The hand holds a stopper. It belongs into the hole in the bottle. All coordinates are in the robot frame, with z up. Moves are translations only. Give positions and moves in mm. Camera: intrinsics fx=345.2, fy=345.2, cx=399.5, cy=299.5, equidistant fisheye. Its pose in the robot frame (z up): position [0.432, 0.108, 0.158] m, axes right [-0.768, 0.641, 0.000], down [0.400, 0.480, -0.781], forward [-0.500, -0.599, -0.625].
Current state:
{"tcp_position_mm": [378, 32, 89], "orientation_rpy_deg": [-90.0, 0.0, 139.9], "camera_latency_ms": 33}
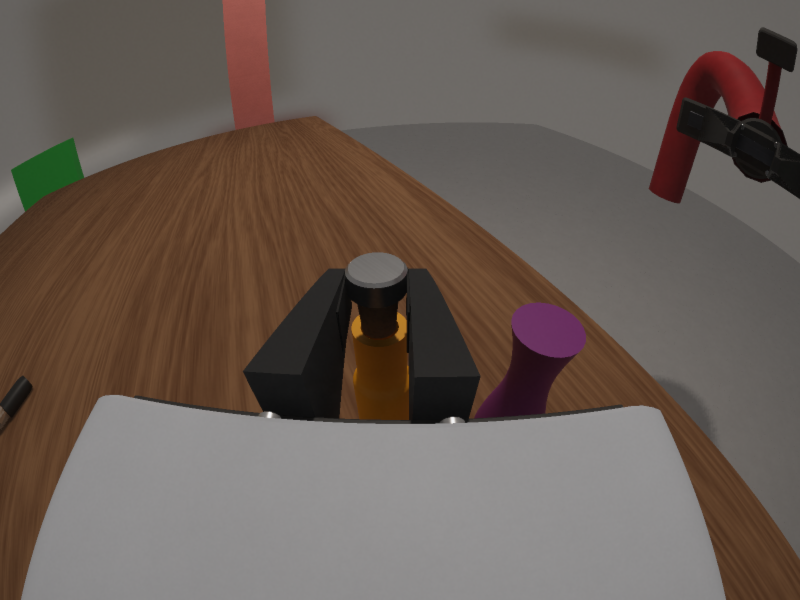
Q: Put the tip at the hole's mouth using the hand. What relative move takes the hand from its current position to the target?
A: [-2, -3, -4]
